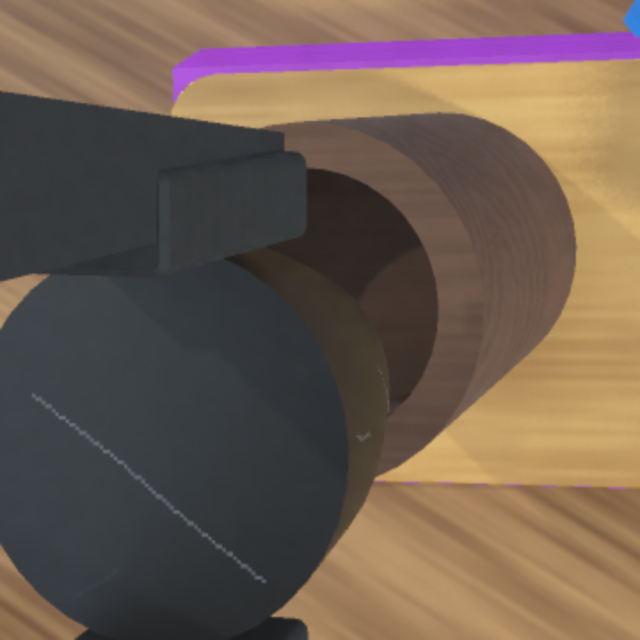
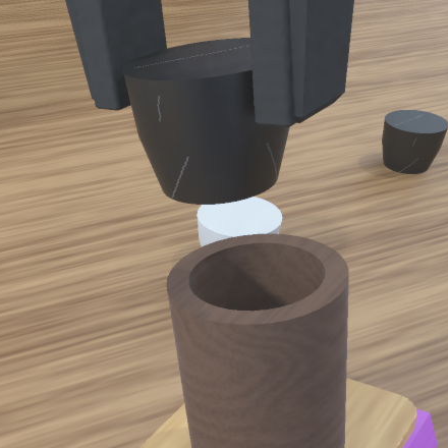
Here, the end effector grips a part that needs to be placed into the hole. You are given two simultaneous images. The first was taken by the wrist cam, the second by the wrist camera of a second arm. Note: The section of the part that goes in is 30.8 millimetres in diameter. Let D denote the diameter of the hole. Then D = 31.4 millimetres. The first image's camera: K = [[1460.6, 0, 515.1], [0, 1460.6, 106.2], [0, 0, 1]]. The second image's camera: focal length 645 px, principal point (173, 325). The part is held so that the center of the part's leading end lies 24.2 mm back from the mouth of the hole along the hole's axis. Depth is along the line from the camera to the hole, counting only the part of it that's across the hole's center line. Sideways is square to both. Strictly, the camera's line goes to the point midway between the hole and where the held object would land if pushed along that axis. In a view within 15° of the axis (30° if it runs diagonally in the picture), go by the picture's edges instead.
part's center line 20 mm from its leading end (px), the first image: (179, 432)
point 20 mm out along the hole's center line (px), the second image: (250, 192)
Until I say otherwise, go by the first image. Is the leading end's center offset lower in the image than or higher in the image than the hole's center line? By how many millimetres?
lower, 5.8 mm
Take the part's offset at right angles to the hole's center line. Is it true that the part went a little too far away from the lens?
No
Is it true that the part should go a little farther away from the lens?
Yes
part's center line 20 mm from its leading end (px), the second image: (210, 82)
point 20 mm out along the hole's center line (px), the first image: (235, 335)
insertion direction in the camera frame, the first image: [0.21, -0.01, 0.98]
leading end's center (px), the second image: (219, 180)
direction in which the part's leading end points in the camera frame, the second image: [0.13, 0.83, 0.55]
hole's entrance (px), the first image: (304, 305)
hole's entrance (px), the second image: (255, 274)
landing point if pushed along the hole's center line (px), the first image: (349, 341)
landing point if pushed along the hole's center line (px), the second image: (228, 280)
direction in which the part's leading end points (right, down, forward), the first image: [0.21, -0.01, 0.98]
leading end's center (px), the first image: (269, 384)
